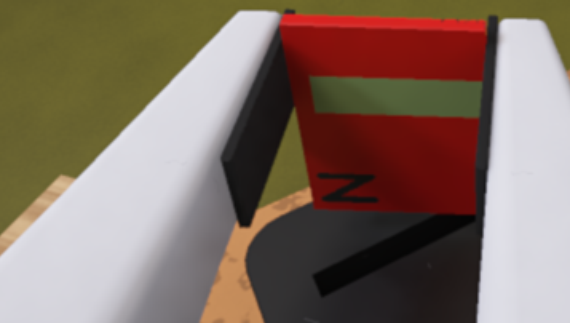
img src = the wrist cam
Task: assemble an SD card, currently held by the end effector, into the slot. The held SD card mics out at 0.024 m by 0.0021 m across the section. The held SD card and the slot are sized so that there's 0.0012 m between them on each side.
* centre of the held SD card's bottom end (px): x=401, y=207
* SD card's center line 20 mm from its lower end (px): x=390, y=99
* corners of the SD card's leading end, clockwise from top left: x=317, y=199, x=486, y=204, x=485, y=215, x=314, y=210
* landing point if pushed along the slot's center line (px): x=407, y=230

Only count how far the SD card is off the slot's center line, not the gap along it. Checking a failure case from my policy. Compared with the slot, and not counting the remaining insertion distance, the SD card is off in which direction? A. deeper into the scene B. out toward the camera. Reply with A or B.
A

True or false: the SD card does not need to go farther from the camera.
True

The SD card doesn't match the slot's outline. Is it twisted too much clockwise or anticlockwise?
clockwise

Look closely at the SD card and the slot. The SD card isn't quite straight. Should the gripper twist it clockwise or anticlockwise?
anticlockwise

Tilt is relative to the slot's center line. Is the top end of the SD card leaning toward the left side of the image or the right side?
Right side

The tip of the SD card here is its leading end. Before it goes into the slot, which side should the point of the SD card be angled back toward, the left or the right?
It should be angled back toward the right.

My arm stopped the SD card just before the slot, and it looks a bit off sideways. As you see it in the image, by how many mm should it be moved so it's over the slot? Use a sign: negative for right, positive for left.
+1.0 mm

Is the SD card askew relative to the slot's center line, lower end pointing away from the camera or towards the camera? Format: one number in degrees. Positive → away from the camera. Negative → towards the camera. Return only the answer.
-1
